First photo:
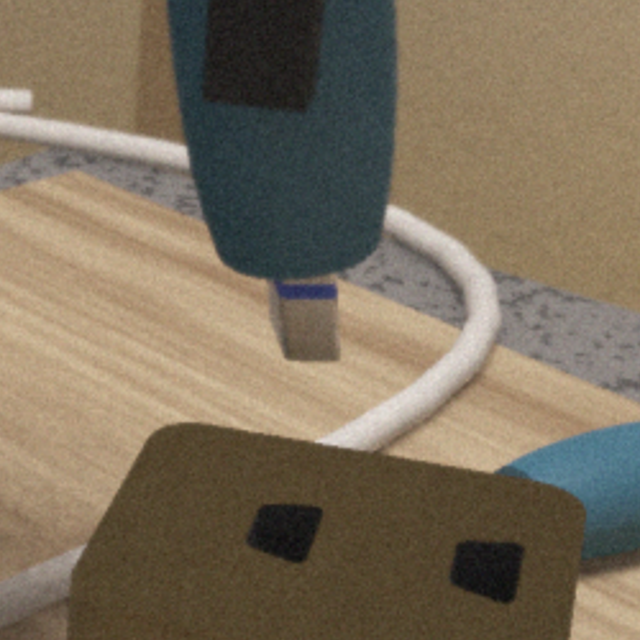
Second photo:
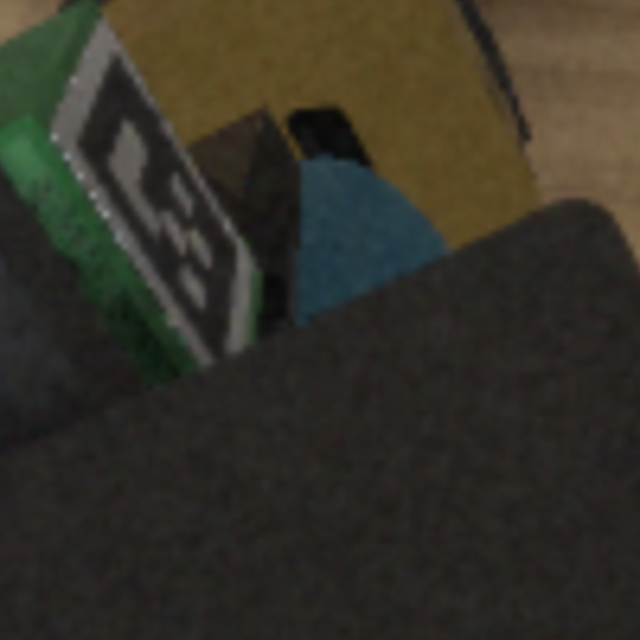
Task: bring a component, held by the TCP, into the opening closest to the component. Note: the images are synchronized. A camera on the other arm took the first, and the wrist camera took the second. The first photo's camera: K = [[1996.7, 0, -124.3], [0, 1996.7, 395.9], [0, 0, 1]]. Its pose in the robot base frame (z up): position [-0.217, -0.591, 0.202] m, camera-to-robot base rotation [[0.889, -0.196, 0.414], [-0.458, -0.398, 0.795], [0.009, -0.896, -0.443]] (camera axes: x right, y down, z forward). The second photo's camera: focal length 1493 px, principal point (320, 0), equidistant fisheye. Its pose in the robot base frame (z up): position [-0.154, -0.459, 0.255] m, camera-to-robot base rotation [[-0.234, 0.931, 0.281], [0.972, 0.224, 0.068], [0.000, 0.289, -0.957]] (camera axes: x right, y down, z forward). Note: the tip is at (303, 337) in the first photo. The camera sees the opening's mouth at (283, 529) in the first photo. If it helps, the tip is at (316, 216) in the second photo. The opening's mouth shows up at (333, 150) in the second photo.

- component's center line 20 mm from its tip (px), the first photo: (291, 164)
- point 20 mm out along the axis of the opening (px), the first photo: (302, 366)
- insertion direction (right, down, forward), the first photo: [-0.01, 0.90, 0.44]
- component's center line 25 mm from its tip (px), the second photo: (329, 284)
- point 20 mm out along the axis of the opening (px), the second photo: (334, 222)
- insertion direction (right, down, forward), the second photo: [0.00, -0.29, 0.96]
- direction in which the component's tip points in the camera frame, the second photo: [-0.05, -0.09, 0.99]
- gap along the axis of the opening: 25 mm
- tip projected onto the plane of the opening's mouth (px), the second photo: (316, 126)
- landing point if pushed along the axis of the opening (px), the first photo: (279, 545)

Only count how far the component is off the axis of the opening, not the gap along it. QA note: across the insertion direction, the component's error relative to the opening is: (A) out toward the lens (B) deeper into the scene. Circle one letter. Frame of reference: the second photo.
A

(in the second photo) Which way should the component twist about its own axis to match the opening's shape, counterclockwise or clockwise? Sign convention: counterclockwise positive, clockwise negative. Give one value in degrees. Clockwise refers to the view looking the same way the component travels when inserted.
-21

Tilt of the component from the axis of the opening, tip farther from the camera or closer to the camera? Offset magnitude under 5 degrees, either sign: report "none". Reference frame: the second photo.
farther

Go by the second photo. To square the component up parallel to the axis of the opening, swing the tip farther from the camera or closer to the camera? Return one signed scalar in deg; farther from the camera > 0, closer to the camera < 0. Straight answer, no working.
-11

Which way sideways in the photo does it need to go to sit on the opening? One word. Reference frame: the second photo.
right

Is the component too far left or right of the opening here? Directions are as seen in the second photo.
left

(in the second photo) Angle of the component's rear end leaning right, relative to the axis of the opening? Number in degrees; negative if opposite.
3

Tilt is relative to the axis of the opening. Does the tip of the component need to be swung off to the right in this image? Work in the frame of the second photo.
Yes.

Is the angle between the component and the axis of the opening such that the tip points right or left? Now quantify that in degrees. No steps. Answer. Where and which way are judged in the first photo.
right, 9 degrees

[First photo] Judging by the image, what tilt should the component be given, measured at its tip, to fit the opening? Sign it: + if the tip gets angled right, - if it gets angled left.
-9°
